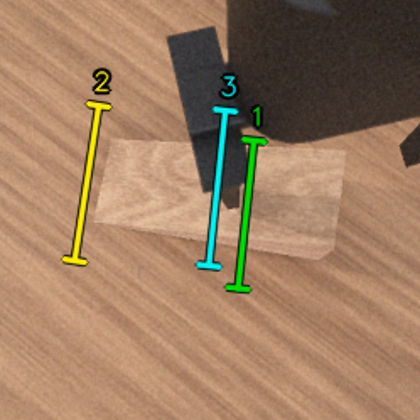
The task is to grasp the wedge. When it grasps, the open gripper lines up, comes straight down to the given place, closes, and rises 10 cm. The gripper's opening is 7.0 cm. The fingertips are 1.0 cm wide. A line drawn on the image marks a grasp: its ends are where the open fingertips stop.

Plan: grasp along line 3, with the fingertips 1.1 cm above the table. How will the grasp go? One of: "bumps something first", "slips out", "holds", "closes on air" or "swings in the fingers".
holds
